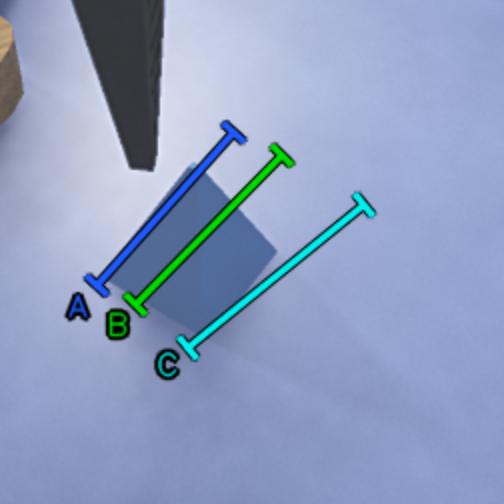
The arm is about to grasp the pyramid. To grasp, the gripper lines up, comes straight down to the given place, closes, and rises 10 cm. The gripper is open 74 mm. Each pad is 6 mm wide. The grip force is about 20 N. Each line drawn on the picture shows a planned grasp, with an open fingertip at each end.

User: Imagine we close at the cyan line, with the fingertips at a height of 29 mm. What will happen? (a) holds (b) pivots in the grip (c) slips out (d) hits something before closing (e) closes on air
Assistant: e
